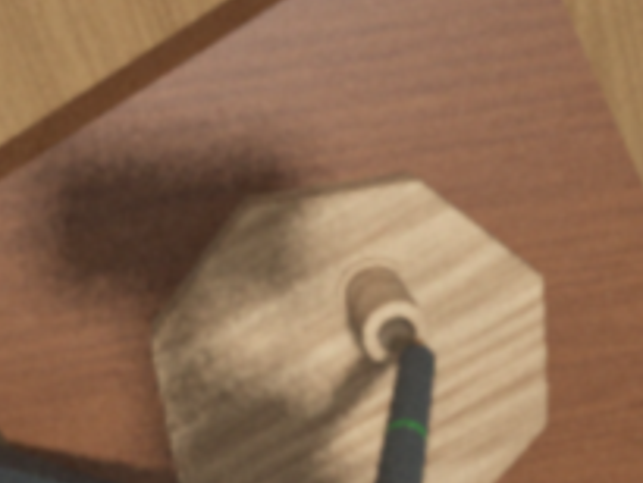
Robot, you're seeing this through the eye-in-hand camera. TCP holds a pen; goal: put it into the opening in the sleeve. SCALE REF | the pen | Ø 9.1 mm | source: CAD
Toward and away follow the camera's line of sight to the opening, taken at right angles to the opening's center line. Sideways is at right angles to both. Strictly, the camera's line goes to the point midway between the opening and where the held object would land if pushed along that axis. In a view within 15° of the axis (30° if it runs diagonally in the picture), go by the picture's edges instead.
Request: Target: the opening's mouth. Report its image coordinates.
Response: (396, 334)
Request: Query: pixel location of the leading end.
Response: (420, 338)
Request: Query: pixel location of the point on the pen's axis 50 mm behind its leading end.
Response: (409, 416)
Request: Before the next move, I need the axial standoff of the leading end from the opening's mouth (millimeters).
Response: 1.5 mm
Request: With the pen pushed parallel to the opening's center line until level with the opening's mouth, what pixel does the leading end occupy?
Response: (419, 336)
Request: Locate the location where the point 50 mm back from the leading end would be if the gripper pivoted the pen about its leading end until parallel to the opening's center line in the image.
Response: (472, 422)
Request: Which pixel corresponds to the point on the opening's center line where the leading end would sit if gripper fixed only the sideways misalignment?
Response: (397, 336)
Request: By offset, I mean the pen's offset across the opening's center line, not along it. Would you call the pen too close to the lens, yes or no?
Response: No
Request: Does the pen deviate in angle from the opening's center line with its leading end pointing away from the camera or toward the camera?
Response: Away
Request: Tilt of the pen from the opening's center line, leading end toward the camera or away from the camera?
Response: Away
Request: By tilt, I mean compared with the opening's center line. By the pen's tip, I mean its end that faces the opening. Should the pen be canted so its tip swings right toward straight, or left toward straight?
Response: Left
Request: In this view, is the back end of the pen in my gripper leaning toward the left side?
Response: Yes
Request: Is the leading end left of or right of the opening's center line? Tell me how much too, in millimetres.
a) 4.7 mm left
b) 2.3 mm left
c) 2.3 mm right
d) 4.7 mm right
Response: d
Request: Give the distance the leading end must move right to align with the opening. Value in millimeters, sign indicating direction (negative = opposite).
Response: -4.7
